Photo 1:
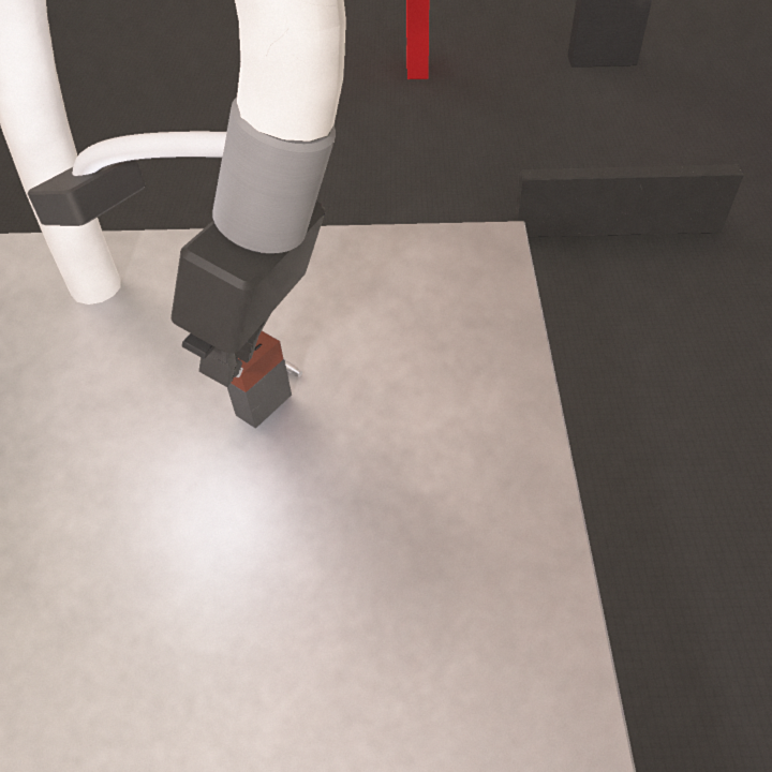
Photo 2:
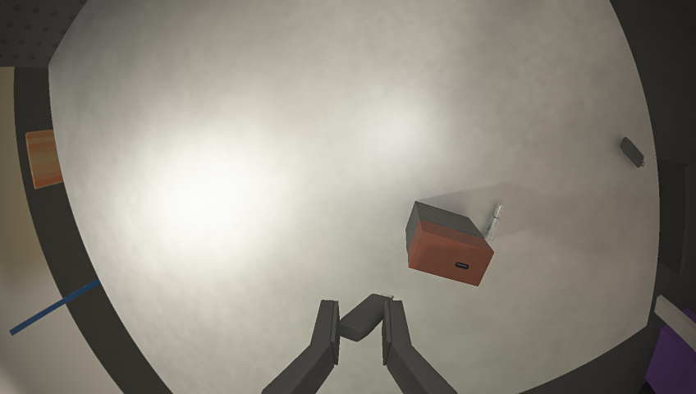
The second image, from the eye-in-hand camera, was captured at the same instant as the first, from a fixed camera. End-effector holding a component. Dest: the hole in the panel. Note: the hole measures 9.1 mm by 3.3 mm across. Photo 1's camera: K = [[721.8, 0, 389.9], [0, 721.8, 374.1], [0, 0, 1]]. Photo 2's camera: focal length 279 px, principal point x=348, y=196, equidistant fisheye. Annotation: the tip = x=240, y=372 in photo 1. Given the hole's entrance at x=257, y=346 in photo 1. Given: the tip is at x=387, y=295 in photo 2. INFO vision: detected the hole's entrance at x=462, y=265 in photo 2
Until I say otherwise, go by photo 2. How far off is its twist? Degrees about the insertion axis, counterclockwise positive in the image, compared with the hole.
+16
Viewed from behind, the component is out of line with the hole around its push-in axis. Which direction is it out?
Counterclockwise
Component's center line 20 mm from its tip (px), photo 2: x=370, y=312
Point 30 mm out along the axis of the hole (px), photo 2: x=473, y=292
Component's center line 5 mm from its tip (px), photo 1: x=237, y=370
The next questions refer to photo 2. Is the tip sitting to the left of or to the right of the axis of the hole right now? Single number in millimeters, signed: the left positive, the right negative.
43.9
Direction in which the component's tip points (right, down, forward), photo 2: [0.52, -0.10, 0.85]
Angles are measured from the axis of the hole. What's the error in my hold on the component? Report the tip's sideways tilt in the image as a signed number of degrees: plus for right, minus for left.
19°
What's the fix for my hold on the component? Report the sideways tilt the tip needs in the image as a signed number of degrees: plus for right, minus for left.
-19°
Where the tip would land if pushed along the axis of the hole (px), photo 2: x=388, y=280
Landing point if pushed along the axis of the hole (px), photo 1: x=244, y=387
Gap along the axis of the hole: 17.3 mm
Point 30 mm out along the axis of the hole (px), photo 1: x=251, y=320
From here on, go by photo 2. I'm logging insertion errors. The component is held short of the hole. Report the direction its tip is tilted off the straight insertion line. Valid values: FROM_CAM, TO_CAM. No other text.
FROM_CAM
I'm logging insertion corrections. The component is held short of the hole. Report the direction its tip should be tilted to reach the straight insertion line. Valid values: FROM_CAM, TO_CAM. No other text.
TO_CAM
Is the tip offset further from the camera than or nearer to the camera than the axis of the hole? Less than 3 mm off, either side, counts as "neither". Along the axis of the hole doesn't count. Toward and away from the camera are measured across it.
neither
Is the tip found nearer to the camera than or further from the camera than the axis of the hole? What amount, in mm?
0.7 mm further
